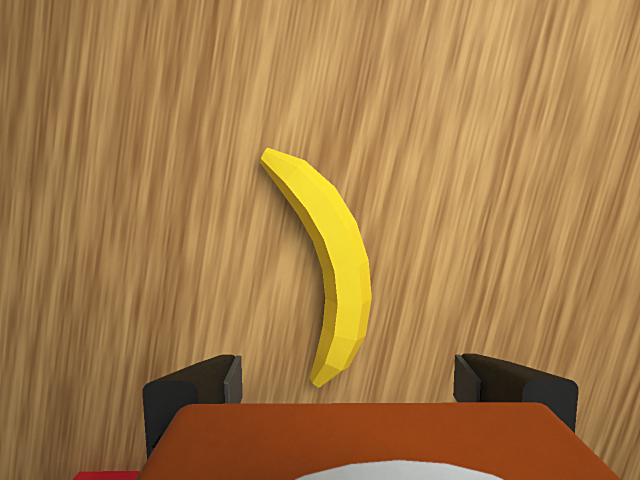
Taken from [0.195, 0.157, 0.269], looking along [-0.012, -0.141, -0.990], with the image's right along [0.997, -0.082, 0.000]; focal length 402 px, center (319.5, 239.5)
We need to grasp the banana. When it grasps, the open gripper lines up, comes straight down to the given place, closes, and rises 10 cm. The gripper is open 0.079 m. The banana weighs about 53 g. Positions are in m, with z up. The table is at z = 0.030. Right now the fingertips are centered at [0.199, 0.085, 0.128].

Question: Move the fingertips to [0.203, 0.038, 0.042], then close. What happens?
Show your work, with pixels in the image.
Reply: Open fingertips: [283, 381] and [415, 380]
Their height above the table: 0.012 m
Way in: clear.
The fingers overlap it by 0.005 m from their tips.
They meet a corner or a slope.
That's too steep for friction to hold.
Answer: It slips out of the fingers as they lift.

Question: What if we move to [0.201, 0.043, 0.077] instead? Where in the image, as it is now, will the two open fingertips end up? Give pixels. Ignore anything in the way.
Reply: [273, 404] and [427, 403]

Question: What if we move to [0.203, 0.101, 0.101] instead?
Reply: [258, 311] and [440, 310]

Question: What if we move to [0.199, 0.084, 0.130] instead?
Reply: [241, 380] and [455, 379]
